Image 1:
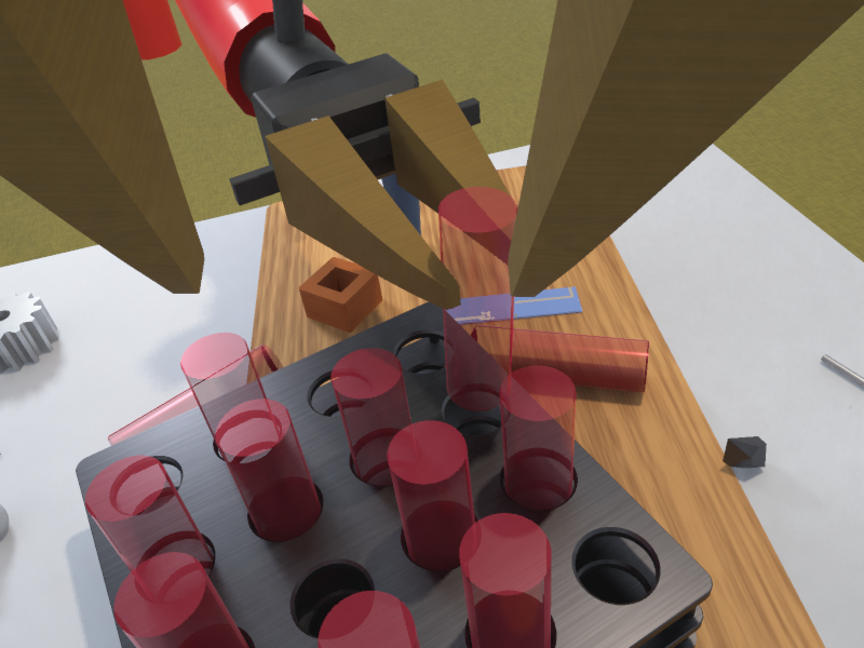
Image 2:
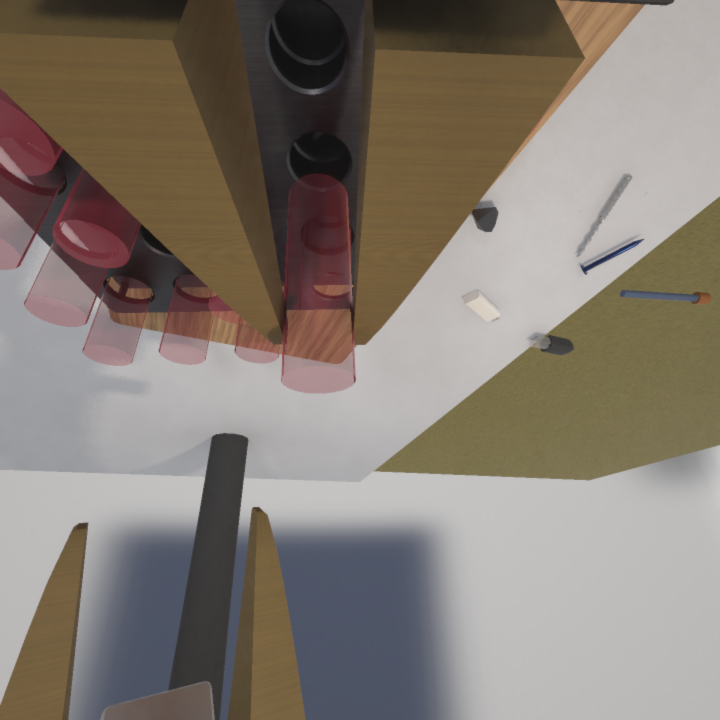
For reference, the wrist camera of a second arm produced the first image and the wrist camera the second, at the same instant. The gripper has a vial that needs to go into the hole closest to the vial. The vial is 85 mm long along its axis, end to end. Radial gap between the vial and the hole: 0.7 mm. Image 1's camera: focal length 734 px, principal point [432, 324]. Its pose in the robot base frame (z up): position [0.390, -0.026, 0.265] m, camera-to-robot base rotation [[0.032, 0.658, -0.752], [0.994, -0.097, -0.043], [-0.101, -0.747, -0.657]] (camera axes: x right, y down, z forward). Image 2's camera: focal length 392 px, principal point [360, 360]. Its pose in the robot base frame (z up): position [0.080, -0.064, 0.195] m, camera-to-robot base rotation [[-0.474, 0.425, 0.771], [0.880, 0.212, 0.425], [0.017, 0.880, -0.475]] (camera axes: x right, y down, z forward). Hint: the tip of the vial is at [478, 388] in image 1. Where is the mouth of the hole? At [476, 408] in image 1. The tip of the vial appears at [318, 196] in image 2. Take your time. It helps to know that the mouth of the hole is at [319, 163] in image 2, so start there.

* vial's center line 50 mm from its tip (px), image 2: [318, 294]
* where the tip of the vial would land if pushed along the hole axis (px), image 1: [480, 415]
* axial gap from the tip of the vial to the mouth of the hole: 16.2 mm
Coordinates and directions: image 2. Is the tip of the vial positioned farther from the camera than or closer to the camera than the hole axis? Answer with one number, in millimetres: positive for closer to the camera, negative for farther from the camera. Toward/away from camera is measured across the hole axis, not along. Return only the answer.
-4.3
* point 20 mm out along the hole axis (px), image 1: [472, 374]
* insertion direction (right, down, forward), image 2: [-0.02, -0.88, 0.47]
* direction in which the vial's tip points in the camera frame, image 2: [-0.05, -0.91, 0.42]
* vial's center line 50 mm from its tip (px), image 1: [478, 292]
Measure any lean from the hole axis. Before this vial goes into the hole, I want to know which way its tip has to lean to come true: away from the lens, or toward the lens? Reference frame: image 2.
Away from the lens
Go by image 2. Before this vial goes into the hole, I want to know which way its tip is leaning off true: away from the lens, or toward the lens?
Toward the lens
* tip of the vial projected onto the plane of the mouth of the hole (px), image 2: [319, 172]
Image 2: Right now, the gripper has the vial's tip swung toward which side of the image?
Left
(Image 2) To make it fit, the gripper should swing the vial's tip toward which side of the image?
Right
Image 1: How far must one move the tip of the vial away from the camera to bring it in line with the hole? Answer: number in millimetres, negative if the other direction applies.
4.0
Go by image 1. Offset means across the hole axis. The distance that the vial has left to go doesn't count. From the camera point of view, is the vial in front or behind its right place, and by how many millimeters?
In front, 4.0 mm
